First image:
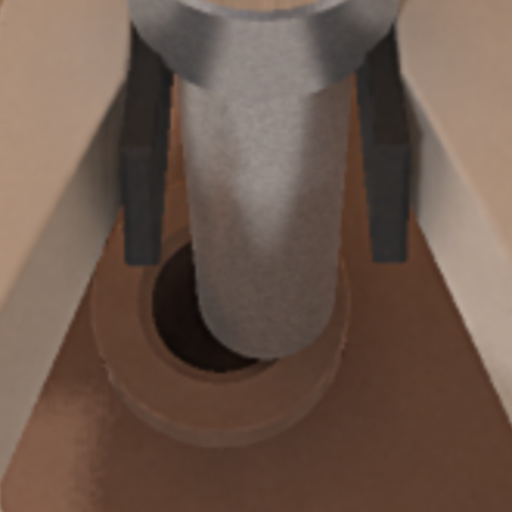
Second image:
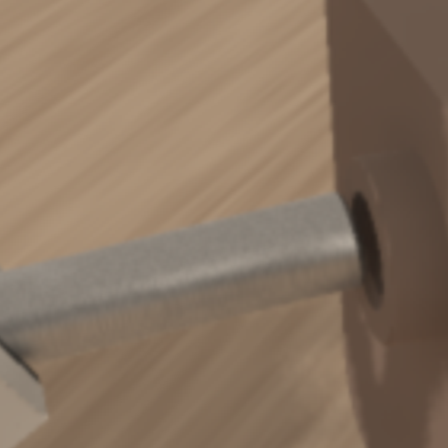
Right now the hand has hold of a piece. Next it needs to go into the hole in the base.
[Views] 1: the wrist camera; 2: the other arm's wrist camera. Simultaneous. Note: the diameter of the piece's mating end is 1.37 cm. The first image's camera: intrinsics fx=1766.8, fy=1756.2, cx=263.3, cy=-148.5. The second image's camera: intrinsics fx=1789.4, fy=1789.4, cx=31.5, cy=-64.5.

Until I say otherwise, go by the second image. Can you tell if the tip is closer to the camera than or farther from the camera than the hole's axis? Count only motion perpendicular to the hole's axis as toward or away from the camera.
Farther
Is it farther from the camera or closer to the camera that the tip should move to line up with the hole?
Closer
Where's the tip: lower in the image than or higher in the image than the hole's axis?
Higher
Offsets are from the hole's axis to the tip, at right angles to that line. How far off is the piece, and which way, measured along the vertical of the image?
2.1 mm toward the top
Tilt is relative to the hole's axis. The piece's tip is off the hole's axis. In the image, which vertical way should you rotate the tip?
Down
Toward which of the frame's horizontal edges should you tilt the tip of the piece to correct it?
Toward the bottom edge
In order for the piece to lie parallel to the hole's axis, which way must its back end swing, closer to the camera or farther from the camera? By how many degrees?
Closer, 3 degrees
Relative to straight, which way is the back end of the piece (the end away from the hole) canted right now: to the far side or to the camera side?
Far side
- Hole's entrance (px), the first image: (220, 299)
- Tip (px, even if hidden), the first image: (266, 294)
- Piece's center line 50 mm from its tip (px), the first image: (264, 66)
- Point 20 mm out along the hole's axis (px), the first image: (216, 246)
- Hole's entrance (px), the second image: (367, 250)
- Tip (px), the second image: (353, 237)
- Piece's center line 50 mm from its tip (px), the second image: (9, 320)
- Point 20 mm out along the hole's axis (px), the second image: (225, 269)
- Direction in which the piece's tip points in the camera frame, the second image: [0.97, -0.23, 0.02]
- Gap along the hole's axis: 0.8 mm
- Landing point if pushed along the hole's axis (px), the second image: (358, 236)
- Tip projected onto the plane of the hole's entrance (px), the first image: (266, 296)
